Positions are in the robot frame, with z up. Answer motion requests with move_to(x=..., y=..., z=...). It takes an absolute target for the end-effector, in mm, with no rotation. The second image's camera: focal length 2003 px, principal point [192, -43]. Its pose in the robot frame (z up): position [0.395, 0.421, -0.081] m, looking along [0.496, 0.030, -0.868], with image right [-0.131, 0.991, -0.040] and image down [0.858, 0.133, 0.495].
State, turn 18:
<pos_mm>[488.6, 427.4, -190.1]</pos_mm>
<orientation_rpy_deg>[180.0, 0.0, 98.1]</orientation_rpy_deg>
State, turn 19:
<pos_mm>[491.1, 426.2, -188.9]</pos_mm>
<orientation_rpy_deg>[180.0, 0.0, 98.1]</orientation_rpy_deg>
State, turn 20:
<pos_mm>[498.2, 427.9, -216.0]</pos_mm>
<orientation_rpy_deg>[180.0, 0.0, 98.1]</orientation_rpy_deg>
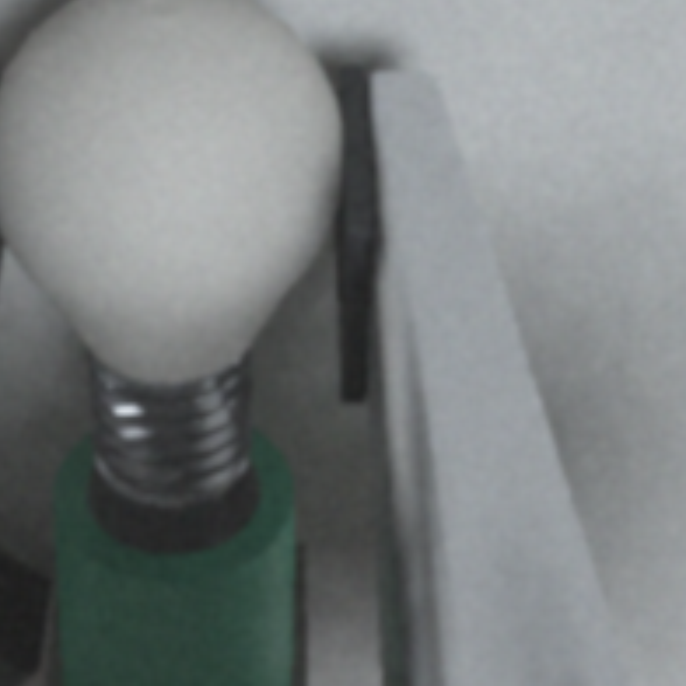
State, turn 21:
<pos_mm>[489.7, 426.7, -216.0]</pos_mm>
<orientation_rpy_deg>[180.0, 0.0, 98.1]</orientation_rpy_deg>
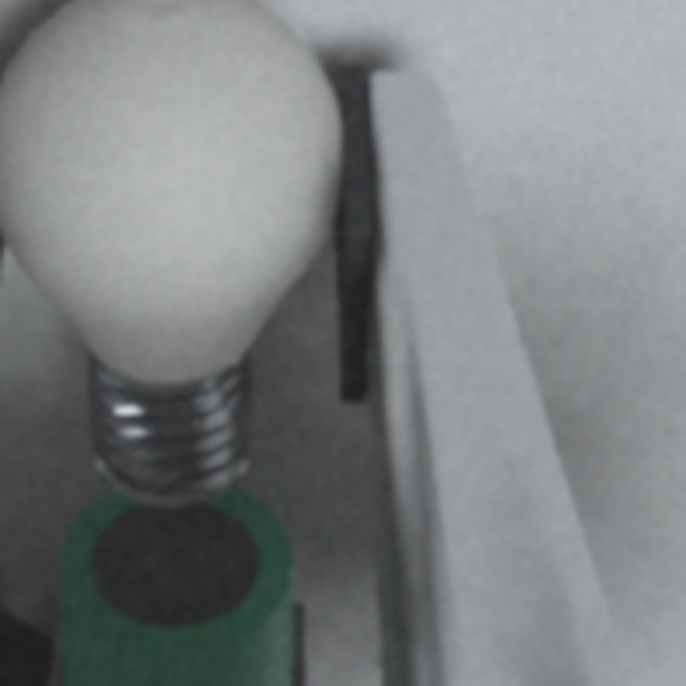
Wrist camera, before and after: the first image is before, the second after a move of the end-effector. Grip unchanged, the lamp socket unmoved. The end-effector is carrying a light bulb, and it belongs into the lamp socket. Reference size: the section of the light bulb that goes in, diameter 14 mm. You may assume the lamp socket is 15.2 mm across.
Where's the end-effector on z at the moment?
-216.0 mm
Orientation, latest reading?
[180.0, 0.0, 98.1]
